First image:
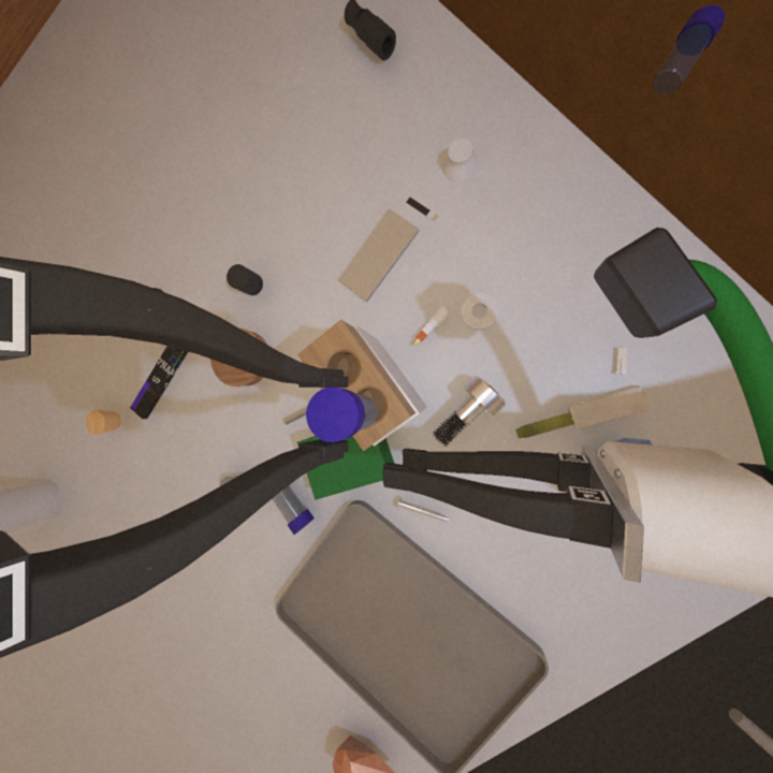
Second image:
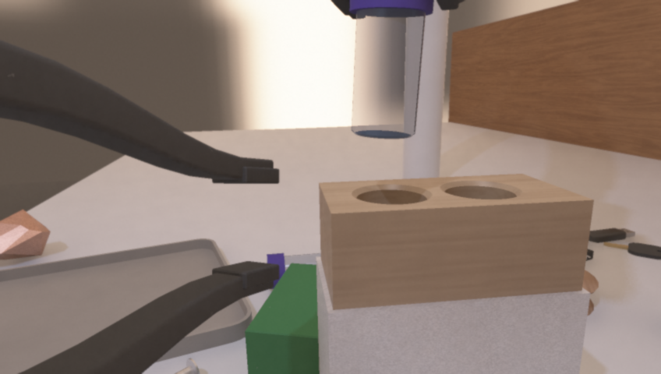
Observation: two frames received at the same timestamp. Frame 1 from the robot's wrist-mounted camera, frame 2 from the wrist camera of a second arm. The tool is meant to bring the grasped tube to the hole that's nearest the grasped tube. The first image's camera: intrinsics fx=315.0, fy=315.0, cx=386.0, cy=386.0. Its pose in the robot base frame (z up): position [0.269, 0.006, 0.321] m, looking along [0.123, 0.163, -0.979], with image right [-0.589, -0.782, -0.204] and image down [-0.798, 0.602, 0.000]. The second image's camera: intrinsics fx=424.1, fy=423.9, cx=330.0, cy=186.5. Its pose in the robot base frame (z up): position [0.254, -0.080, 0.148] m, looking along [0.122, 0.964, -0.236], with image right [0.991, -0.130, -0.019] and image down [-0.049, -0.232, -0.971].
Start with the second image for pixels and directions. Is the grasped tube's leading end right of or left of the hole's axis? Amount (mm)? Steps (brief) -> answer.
Tip at [382, 134], hole at [391, 193]
Gap along the axis ≈ 20.5 mm
Pushed straight in, it lands at [382, 193]
Its miss has a component of 9.3 px left
Scale that way ≈ 2.9 px/mm
Offset = 9.3 / 2.9 = 3.2 mm
Answer: 3.2 mm left
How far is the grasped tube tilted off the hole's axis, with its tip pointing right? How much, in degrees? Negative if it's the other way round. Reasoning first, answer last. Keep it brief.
Tip at [382, 134]
30 mm back along its center line: [389, 40]
If it were straight, that would be at [383, 40]
The difference has a component of 5.2 px right
At about 3.17 px/mm, that's 5.2 / 3.17 = 1.6 mm
Its tail end leans asin(1.6 / 30) = 3° that way, so its tip points left
Answer: -3
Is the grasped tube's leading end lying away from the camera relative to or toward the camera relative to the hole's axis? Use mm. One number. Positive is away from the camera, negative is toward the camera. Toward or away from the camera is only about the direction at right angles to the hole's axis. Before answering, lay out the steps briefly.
The second image: tip at [382, 134], hole at [391, 193]
The first image: tip at [361, 412], hole at [368, 405]
Let g be the gap along the axis, d the offset away from the second image's camera, and s the offset to the right in the second image
s ≈ -3.2 mm
In the second image it looks 19.9 mm out along the axis: 0.97 g + 0.25 d = 19.9
In the first image it looks 5.2 mm out along the axis: 0.27 g + 0.95 d + 0.15 s = 5.2
Solving: g = 20.5 mm, d = 0.2 mm
Answer: +0.2
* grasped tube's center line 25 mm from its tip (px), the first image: [348, 413]
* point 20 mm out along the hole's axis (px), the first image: [359, 407]
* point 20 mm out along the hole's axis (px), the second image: [392, 135]
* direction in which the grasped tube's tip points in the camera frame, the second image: [-0.03, 0.96, 0.27]
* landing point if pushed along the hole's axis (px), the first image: [369, 410]
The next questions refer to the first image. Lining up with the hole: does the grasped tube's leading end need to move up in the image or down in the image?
up
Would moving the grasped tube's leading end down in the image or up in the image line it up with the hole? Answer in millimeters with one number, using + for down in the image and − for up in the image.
-3.2
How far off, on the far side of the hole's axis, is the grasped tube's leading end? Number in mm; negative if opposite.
-0.2
